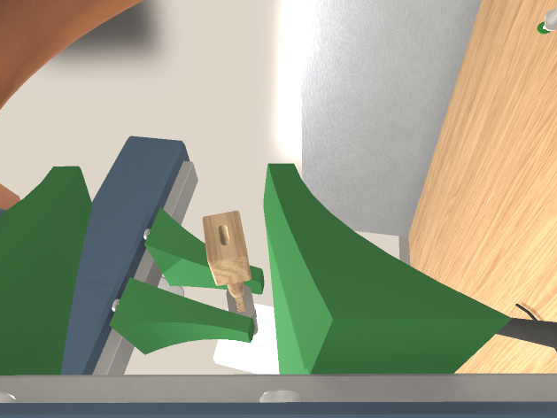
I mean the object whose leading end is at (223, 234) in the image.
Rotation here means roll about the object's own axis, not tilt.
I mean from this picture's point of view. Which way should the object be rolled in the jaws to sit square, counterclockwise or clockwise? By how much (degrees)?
clockwise, 22.9 degrees
